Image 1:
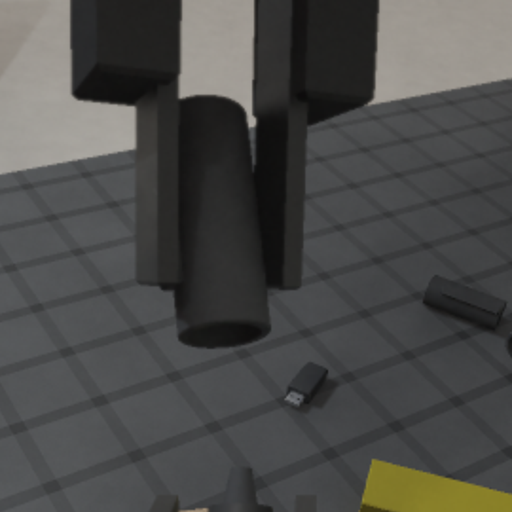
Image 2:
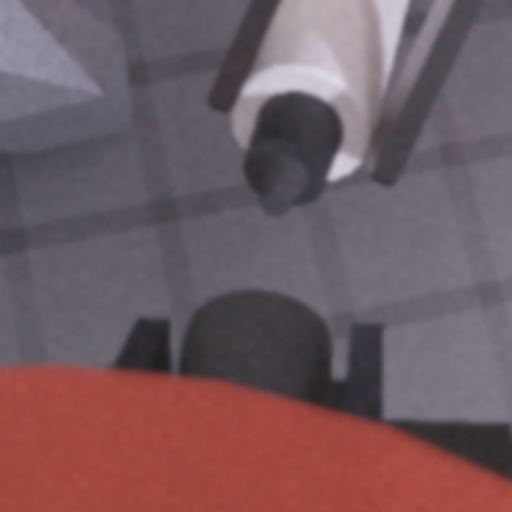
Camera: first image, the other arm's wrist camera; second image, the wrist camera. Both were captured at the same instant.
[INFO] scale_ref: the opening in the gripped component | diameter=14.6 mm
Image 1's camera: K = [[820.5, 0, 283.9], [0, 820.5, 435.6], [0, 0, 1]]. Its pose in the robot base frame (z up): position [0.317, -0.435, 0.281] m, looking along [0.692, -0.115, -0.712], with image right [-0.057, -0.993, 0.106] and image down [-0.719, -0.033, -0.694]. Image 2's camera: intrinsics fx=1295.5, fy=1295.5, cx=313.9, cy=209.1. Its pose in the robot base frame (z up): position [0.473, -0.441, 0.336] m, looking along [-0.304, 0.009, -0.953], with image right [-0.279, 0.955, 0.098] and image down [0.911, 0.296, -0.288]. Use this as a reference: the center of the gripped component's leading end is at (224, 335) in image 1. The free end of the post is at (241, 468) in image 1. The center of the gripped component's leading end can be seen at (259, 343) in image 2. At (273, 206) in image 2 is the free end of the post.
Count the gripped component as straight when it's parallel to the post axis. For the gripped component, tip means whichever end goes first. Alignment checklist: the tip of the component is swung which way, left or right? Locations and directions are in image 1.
right

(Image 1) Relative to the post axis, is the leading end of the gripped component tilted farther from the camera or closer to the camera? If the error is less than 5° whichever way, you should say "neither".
neither

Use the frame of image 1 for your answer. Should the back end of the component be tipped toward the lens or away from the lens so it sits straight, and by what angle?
Away from the lens, 3°

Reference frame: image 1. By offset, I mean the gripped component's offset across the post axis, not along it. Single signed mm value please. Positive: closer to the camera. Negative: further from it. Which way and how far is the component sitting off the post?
1.1
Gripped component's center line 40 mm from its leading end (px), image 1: (205, 144)
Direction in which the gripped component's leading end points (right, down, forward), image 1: [0.11, 0.98, -0.16]
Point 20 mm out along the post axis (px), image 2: (240, 305)
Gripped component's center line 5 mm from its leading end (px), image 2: (255, 372)
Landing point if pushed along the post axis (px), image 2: (300, 209)
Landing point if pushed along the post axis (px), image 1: (221, 467)

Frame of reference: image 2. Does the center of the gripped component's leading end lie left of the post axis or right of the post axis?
Right
